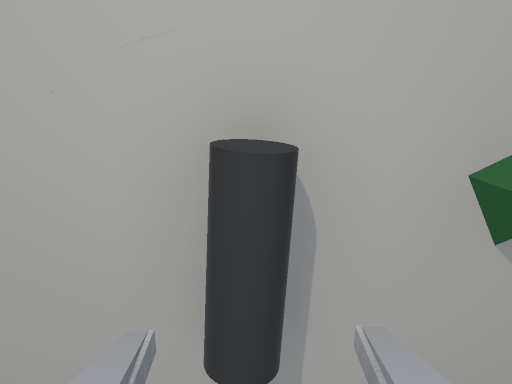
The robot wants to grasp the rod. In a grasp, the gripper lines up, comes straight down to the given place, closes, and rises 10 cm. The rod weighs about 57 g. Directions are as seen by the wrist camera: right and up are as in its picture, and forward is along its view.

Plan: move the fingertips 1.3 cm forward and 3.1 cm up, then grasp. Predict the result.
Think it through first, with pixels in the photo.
Open fingertips: [167, 219] and [344, 216]
Their height above the table: 3.8 cm
Way in: clear.
Between the pads: nothing. They close 0.8 cm short of it.
Answer: The fingers miss it, and close on air.

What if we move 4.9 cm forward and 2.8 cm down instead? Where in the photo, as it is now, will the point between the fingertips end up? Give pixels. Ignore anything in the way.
[255, 362]

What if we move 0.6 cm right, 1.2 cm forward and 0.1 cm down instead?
[276, 325]
